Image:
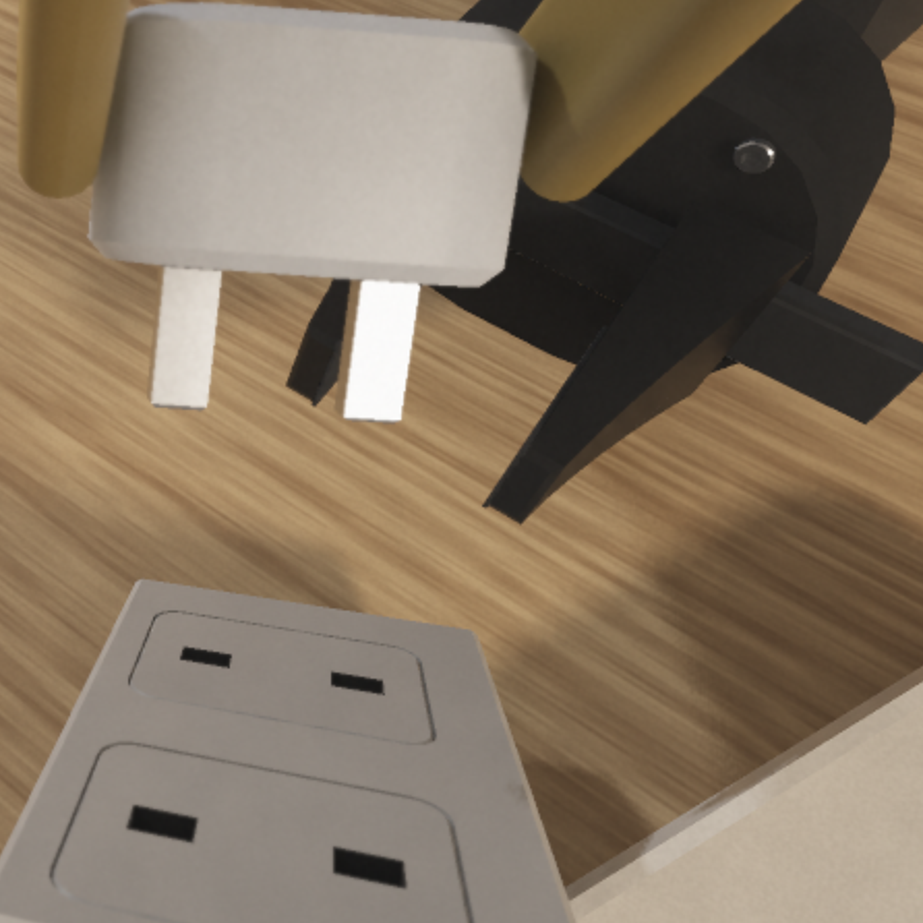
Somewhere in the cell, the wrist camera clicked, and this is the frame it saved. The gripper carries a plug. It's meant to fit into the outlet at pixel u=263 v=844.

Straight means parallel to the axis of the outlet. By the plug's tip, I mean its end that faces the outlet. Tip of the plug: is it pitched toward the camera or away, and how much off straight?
Toward, 1.6°
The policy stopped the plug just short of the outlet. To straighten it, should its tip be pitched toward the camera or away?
Its tip should be pitched away from the camera.
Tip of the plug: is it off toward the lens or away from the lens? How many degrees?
Toward the lens, 1.6°
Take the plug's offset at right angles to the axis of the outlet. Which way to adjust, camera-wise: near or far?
Near.
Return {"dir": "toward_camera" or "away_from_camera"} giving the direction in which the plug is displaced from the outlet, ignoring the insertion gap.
{"dir": "away_from_camera"}
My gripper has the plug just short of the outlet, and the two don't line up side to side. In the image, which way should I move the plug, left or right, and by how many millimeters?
Right, 5 mm
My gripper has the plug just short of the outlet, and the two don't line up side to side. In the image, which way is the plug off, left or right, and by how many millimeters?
Left, 5 mm
